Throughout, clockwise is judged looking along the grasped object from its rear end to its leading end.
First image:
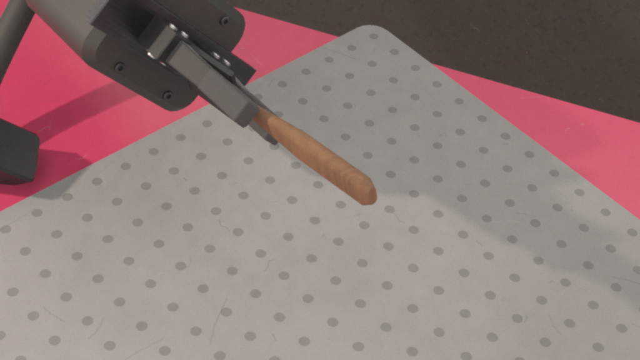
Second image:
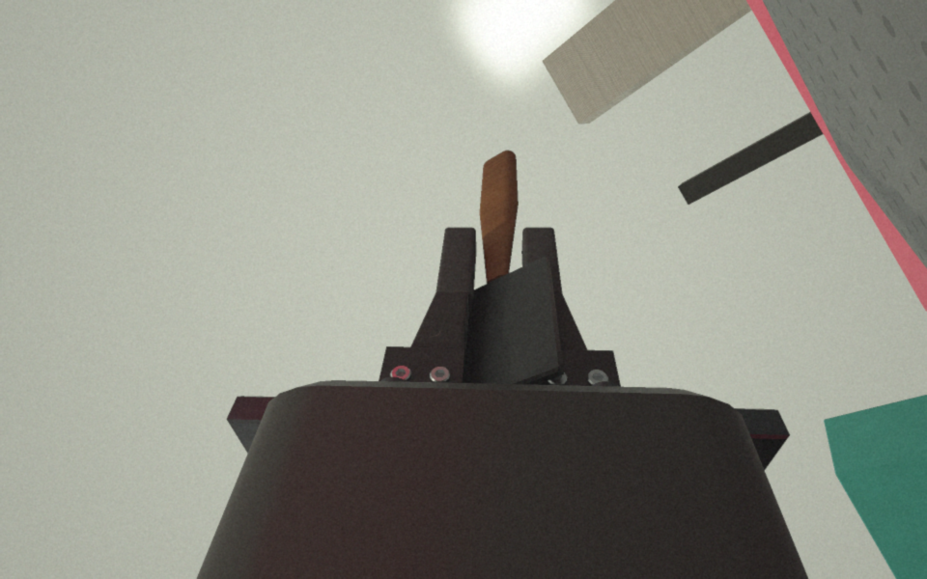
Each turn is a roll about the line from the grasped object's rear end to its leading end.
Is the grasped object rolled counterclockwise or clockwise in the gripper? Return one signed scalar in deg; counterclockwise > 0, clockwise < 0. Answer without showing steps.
31
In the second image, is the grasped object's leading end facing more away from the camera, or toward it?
Away
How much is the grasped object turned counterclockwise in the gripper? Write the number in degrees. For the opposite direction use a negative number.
31
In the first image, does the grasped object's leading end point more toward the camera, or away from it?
Toward
